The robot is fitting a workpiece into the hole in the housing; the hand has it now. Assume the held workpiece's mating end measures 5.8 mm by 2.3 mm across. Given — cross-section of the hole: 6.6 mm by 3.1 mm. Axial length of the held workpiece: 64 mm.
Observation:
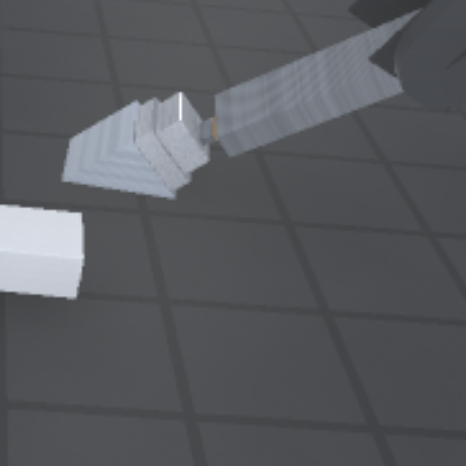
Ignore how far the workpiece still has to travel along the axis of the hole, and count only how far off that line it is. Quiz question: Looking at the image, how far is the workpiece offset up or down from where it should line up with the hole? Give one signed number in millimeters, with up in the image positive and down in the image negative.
-2.5 mm

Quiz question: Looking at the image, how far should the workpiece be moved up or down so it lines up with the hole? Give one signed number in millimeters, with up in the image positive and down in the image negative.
+2.5 mm

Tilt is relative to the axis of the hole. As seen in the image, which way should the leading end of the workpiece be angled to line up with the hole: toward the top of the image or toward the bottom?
bottom

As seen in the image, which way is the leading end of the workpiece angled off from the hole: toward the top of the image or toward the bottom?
top
